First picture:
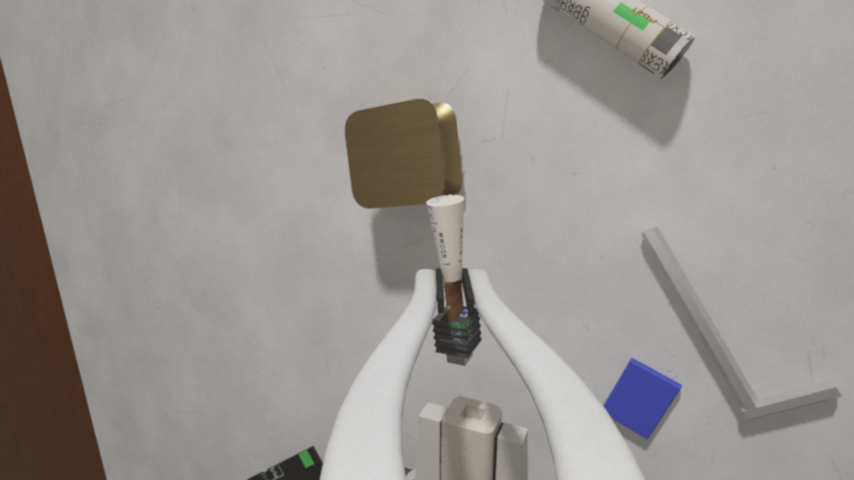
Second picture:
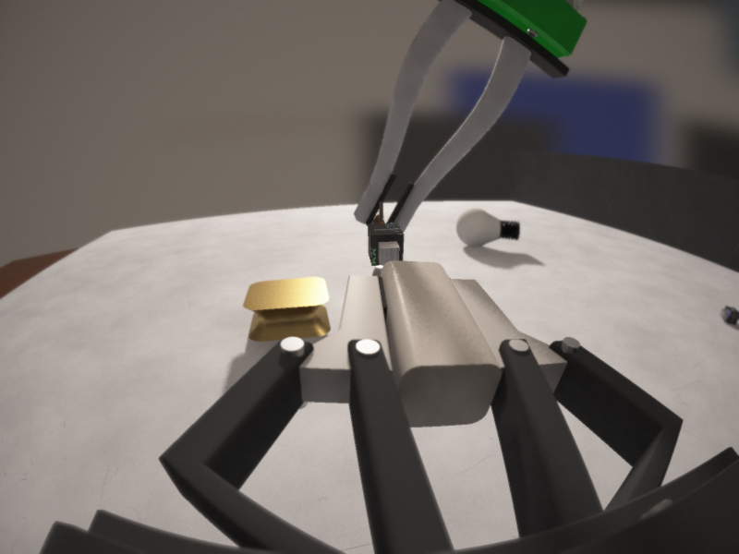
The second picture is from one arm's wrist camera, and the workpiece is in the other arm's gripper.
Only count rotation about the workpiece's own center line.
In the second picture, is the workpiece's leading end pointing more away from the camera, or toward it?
toward

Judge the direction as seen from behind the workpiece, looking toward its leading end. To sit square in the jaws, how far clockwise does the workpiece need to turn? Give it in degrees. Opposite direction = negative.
-28
